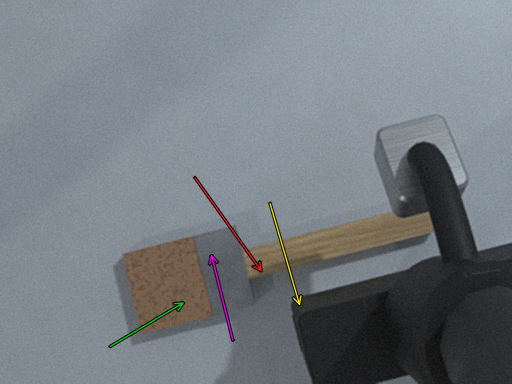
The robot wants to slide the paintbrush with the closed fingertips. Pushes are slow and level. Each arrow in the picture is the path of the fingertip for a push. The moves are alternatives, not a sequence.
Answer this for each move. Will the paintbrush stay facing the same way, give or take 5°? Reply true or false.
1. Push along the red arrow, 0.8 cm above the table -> true
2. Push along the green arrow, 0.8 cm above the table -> true
